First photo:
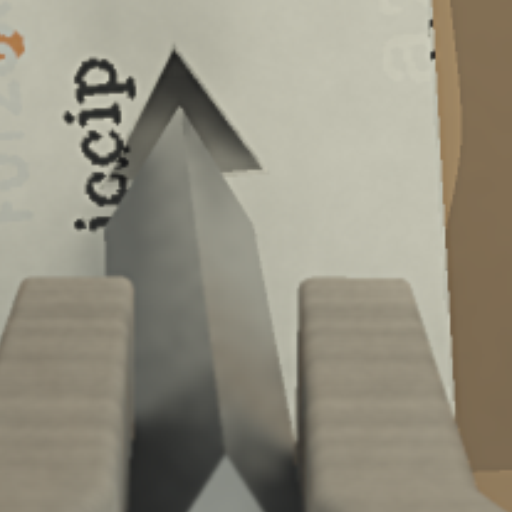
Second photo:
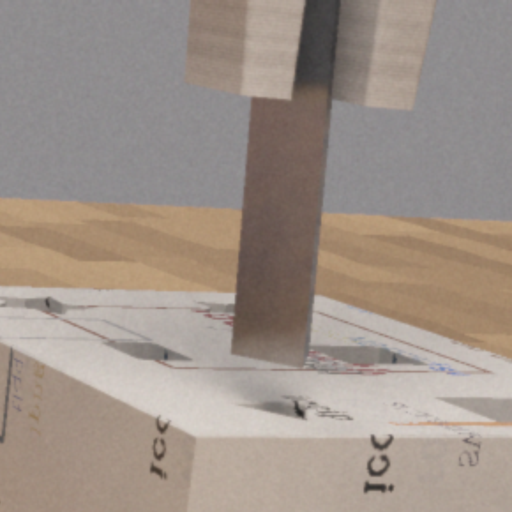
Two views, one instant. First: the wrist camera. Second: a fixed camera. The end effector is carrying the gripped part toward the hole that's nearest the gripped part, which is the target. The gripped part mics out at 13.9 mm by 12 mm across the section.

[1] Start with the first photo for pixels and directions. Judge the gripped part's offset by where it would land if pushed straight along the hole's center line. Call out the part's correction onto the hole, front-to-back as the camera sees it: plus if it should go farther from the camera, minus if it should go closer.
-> -2.0 mm
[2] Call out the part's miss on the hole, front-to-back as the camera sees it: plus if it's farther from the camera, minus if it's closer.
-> +2.0 mm
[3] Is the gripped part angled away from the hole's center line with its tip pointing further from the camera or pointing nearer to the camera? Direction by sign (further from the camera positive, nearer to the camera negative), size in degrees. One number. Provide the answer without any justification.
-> 0
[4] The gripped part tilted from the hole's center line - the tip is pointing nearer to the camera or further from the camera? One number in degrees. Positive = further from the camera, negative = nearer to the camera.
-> 0
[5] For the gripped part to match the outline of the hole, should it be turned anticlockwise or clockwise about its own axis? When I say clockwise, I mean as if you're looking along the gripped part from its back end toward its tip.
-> Anticlockwise
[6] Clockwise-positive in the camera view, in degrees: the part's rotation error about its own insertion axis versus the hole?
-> 5°
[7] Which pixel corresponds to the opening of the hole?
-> [181, 135]
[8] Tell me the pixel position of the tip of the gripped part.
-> [179, 186]
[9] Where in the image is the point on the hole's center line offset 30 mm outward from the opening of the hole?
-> [179, 272]
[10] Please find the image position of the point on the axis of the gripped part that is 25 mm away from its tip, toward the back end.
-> [193, 307]
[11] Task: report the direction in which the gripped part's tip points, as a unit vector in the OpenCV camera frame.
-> [-0.11, -0.24, 0.96]
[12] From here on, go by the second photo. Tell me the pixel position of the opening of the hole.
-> [279, 408]
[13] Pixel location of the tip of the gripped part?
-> [280, 358]
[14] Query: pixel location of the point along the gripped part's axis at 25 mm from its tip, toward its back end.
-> [294, 202]
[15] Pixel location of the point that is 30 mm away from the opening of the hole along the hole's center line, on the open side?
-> [304, 220]
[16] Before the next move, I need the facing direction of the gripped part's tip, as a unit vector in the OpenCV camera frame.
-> [-0.04, 0.96, 0.27]
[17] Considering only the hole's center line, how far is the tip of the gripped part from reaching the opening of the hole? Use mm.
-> 7.7 mm
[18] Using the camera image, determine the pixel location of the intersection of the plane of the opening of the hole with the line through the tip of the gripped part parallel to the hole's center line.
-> [274, 405]
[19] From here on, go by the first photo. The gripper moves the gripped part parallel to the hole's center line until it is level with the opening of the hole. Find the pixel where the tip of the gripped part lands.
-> [179, 154]
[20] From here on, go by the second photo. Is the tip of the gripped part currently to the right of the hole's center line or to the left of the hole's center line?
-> Left
